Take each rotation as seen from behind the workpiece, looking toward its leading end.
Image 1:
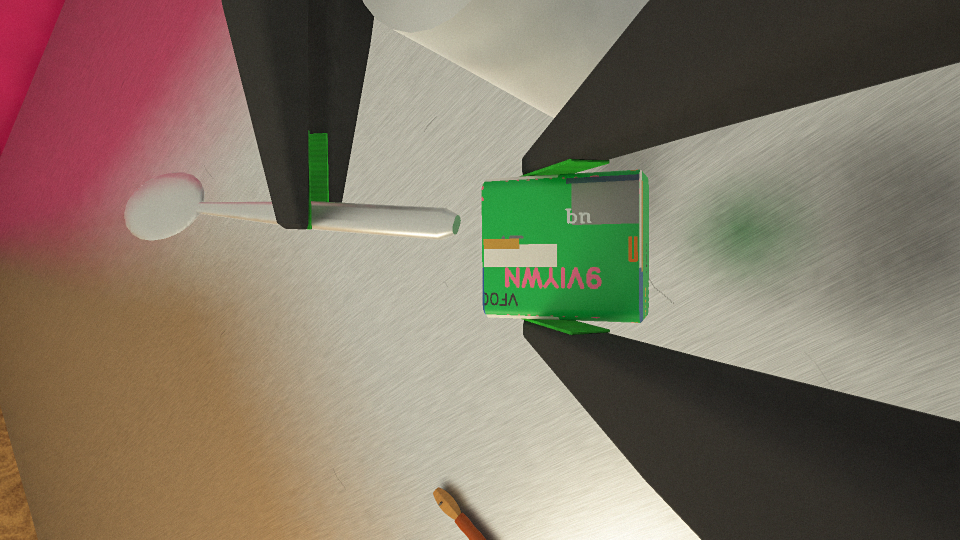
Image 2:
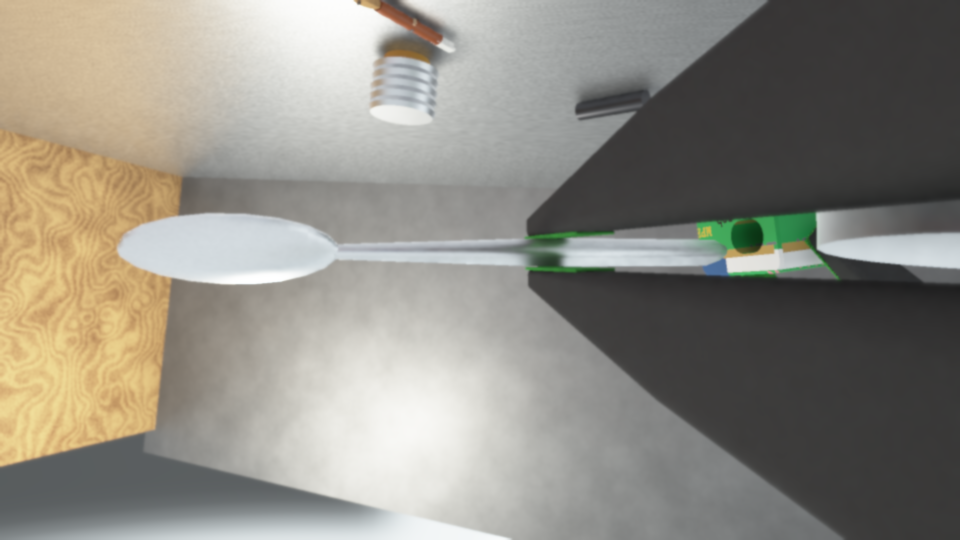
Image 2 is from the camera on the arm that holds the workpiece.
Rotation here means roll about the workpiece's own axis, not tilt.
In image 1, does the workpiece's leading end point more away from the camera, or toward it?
toward
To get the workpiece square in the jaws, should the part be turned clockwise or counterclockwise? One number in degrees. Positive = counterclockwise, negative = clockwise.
-28
